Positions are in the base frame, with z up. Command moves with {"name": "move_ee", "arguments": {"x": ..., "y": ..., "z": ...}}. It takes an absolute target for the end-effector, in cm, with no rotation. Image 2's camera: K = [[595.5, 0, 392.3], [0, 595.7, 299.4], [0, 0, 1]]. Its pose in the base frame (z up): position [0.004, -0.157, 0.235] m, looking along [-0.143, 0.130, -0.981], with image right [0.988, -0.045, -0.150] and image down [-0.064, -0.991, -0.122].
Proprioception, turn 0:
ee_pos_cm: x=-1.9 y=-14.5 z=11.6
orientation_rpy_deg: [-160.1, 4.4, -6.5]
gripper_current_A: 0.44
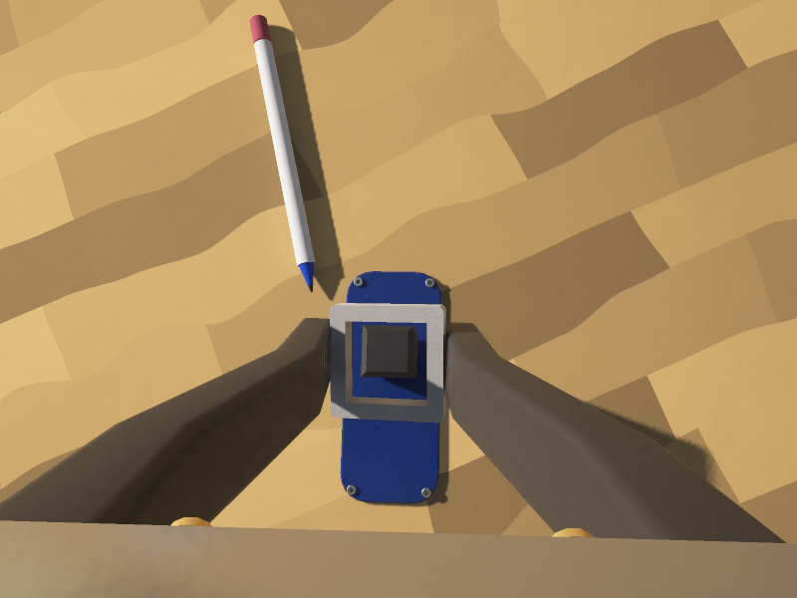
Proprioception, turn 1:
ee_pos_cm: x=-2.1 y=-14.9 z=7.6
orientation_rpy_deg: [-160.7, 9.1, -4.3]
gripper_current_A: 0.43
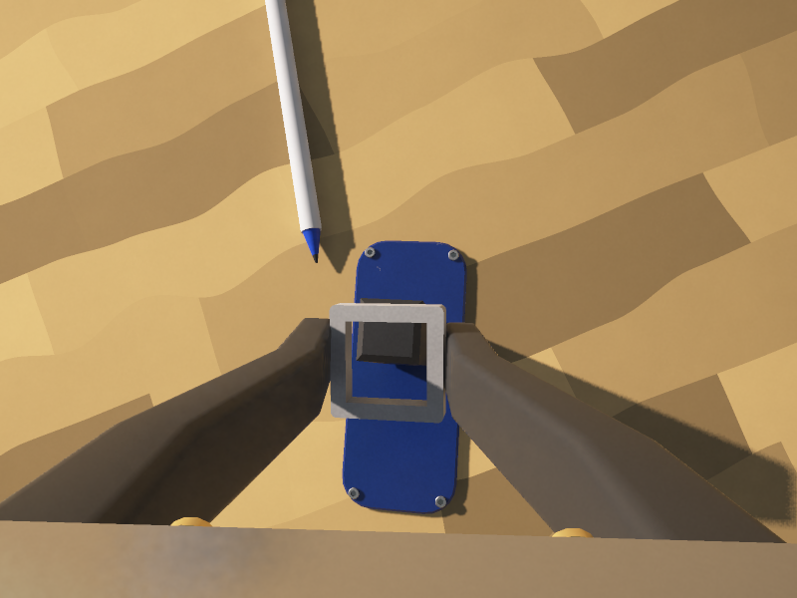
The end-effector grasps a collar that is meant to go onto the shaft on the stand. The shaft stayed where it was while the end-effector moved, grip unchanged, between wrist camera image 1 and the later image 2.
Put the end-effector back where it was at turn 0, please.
{"name": "move_ee", "arguments": {"x": -1.9, "y": -14.5, "z": 11.6}}
